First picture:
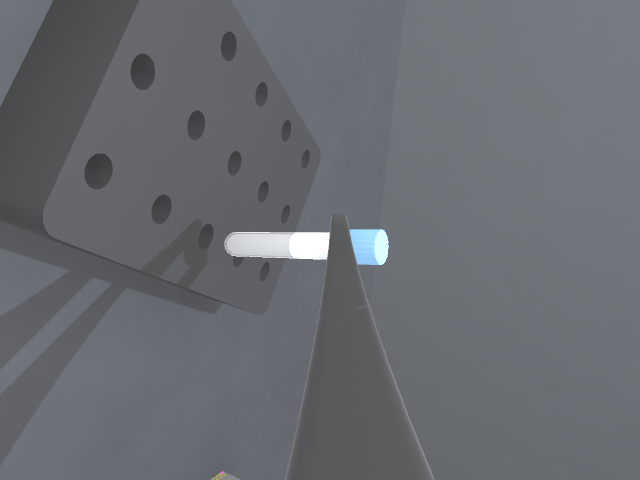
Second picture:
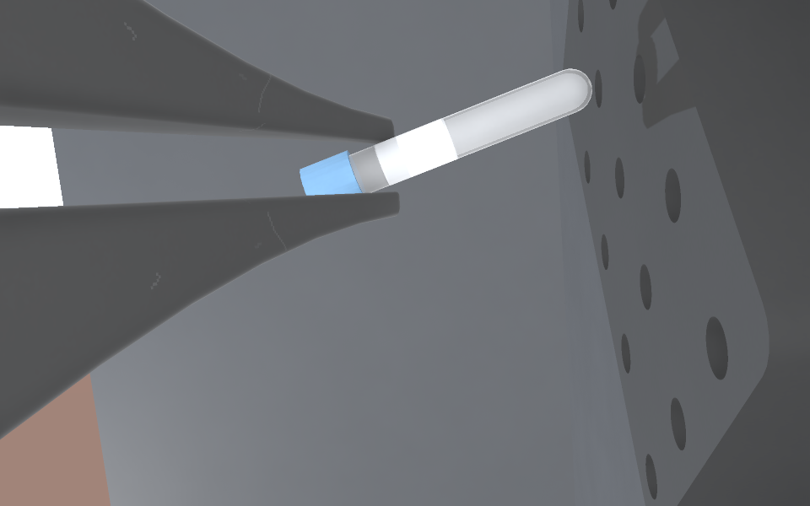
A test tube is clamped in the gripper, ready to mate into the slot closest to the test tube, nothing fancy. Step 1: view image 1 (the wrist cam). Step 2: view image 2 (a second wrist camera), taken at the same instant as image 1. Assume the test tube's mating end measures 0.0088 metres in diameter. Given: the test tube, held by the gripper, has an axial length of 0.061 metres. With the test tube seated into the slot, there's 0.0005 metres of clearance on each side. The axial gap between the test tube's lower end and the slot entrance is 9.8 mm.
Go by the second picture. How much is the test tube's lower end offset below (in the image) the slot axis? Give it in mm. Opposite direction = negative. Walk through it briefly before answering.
Tip at (590, 83), slot at (639, 79)
Gap along the axis ≈ 9.8 mm
Pushed straight in, it lands at (640, 78)
Its miss has a component of 0.4 px toward the top of the picture
Scale that way ≈ 5.13 px/mm
Offset = 0.4 / 5.13 = 0.1 mm
=> -0.1
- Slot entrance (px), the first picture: (206, 236)
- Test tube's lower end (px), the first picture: (227, 243)
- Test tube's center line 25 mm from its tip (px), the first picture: (284, 245)
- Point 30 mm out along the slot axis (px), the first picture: (277, 257)
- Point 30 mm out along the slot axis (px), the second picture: (488, 92)
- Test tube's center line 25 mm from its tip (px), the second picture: (472, 129)
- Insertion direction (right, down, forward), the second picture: [0.99, -0.07, -0.08]
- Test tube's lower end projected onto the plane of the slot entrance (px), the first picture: (205, 237)
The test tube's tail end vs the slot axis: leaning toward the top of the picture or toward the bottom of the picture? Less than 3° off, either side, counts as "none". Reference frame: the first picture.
Up
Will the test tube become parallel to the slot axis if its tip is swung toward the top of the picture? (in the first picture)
Yes
